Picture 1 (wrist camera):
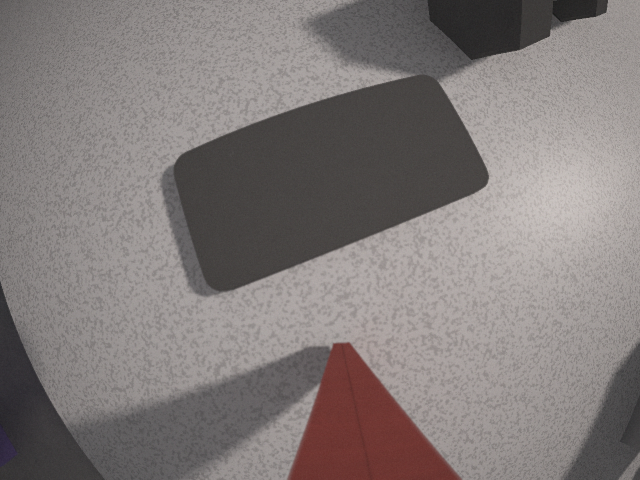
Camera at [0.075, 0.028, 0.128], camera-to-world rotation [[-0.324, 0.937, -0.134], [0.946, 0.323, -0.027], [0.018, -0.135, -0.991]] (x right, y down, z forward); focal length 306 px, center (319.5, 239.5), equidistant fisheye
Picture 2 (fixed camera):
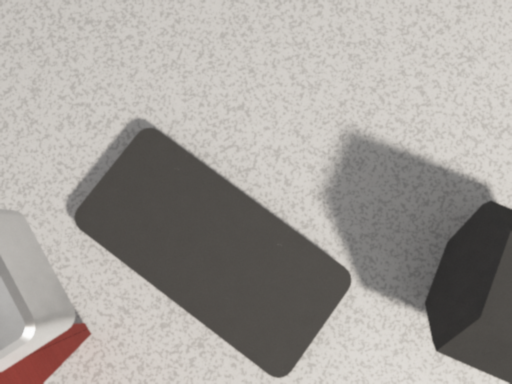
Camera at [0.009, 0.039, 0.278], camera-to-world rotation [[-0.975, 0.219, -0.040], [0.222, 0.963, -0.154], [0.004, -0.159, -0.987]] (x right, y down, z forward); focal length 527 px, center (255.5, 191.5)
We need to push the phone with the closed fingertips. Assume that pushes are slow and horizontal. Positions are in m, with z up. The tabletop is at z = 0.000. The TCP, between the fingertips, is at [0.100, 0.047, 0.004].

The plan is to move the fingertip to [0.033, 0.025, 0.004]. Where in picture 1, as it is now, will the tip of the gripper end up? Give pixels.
[340, 184]

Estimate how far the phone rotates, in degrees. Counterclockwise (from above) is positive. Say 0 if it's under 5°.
0
